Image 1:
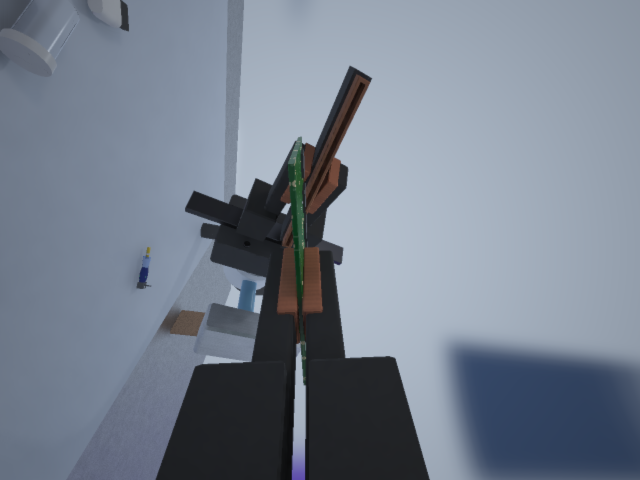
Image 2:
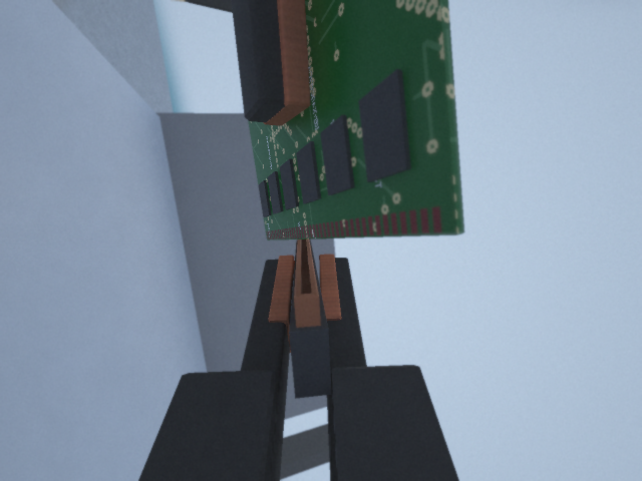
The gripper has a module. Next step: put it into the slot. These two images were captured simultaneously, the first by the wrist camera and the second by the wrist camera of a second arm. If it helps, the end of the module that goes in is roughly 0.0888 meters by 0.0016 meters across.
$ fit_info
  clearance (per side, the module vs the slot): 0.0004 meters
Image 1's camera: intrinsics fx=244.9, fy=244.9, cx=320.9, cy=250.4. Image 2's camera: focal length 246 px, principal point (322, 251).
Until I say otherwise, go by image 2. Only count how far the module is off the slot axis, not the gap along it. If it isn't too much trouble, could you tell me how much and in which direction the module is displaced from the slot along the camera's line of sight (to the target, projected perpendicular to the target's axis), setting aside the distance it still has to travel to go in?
24 mm toward the camera
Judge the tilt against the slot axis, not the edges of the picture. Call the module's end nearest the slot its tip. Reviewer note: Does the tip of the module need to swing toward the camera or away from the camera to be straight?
The tip needs to swing 8.7° away from the camera.
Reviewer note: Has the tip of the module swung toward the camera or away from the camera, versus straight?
The tip has swung 8.7° toward the camera.
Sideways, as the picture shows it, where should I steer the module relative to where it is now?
Further left
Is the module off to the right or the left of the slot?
It's off to the right.
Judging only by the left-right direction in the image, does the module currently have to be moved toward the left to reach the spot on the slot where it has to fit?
Yes
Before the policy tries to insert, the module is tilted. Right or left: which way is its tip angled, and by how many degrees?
Right, 4.2 degrees
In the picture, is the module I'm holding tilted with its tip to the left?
No
